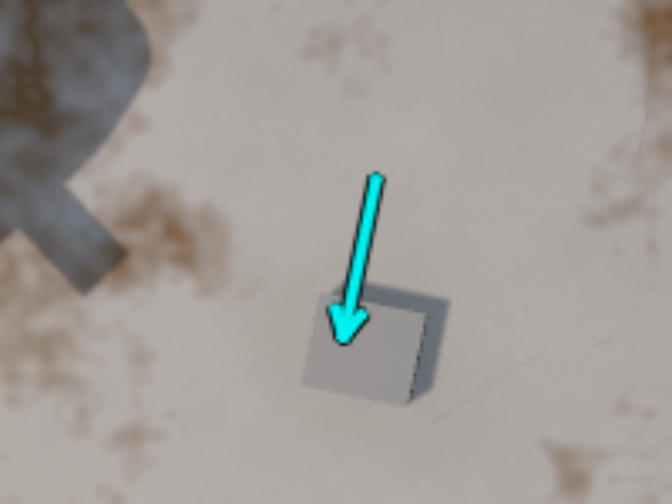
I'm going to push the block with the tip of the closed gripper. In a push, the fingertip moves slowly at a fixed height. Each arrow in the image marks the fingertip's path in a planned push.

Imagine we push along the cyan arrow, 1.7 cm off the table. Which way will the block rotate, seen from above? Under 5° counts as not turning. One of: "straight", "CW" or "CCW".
CCW

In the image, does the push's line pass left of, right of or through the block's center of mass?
Left of it

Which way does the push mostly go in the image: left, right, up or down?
down

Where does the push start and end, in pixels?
From (376, 178) to (343, 337)
